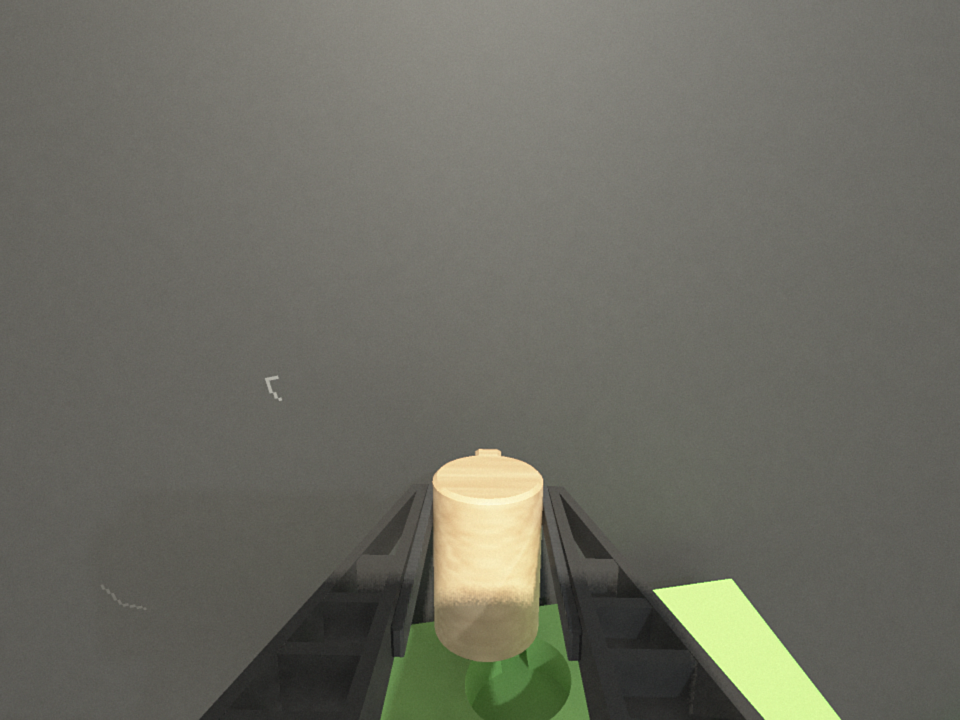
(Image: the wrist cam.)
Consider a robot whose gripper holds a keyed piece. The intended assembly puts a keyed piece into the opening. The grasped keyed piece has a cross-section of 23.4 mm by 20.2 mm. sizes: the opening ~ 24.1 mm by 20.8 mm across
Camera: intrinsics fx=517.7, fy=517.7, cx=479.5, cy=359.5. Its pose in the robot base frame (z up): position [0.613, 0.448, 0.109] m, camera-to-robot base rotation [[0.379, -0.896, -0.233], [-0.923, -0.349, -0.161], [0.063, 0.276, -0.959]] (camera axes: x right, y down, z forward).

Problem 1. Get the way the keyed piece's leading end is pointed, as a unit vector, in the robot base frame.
[-0.93, -0.37, 0.07]
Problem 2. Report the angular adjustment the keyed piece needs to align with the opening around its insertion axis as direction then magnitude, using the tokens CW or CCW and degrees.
CCW 4
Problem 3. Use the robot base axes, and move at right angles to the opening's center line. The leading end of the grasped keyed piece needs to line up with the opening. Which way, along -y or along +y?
-y
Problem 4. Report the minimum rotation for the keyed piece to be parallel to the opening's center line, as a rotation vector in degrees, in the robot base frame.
[2, -4, 7]
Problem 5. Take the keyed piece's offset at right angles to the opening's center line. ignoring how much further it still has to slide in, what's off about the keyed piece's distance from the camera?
it's too far
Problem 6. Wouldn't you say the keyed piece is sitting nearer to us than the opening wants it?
No
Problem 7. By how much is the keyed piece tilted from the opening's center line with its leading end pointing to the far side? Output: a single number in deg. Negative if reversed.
-4
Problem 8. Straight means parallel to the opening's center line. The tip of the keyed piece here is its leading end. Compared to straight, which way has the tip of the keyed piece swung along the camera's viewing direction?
Toward the camera
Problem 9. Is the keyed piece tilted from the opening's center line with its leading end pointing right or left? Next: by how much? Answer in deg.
7° left
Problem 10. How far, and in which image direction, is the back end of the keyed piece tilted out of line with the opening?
7° to the right
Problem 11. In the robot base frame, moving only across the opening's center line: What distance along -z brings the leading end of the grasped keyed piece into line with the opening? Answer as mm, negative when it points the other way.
-3.3
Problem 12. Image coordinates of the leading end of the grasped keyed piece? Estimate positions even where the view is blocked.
(486, 625)
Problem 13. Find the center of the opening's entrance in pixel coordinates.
(517, 678)
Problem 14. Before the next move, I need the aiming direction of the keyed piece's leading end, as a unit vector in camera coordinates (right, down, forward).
[-0.01, 0.98, 0.21]
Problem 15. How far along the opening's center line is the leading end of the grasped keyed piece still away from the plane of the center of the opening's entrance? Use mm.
10.6 mm
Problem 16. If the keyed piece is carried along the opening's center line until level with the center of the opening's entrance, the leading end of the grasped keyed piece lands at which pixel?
(492, 667)
